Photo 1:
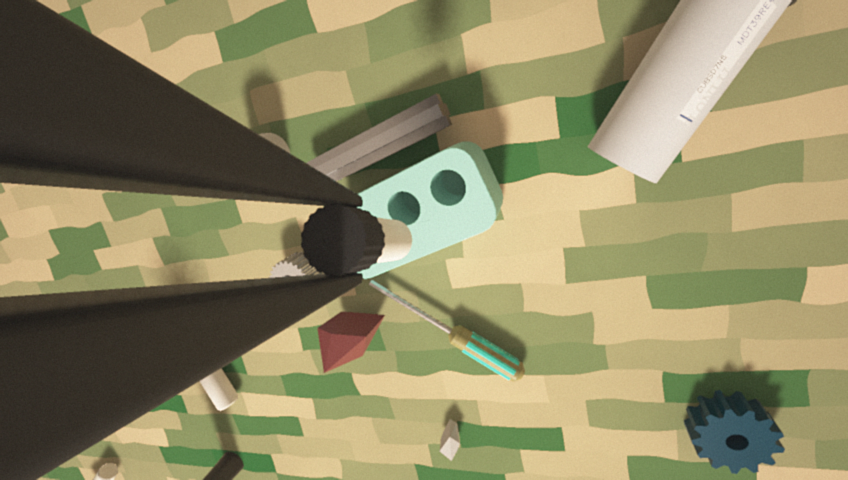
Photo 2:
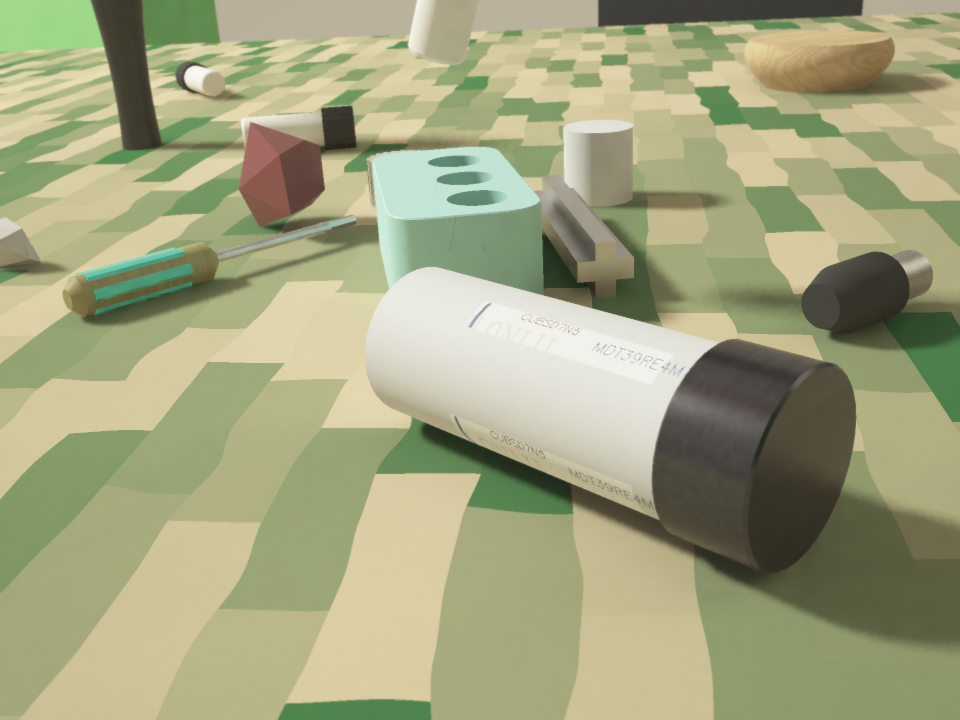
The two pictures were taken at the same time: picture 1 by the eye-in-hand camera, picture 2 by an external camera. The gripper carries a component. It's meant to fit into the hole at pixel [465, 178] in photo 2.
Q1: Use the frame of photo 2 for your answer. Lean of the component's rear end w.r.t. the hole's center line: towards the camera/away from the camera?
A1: Towards
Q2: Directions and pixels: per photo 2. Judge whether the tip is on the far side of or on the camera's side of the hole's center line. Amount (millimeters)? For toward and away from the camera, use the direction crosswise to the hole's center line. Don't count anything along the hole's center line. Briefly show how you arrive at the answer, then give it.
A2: Photo 2: tip at [436, 55], hole at [465, 178]
Photo 1: tip at [393, 240], hole at [403, 208]
Let g be the gap along the axis, d the offset away from photo 2's camera, and s the offset to the right in photo 2
s ≈ -5.6 mm
In photo 2 it looks 30.4 mm out along the axis: 0.97 g + 0.23 d = 30.4
In photo 1 it looks 9.6 mm out along the axis: 0.41 g + 0.87 d - 0.26 s = 9.6
Solving: g = 32.8 mm, d = -6.1 mm
Final answer: Camera's side, 6.1 mm
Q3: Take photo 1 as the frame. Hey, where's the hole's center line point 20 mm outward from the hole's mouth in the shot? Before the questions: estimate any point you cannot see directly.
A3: [386, 220]
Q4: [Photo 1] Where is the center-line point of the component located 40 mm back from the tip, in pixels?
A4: [345, 240]
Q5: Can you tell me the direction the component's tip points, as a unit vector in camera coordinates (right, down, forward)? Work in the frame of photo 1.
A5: [0.25, 0.00, 0.97]
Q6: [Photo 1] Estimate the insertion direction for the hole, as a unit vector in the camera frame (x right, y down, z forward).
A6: [0.29, -0.31, 0.91]
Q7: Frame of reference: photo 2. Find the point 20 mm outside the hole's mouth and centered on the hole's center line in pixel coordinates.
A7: [460, 101]
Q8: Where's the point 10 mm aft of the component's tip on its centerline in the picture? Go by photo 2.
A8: [445, 15]
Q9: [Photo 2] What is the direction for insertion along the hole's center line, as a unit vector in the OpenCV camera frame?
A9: [0.05, 0.92, 0.39]
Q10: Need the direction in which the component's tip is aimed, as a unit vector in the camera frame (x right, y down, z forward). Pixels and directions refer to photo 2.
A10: [-0.24, 0.84, 0.49]
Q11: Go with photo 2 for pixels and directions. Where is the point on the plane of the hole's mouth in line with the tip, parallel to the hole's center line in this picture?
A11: [444, 184]
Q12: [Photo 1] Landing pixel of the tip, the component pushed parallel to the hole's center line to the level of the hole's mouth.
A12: [420, 216]
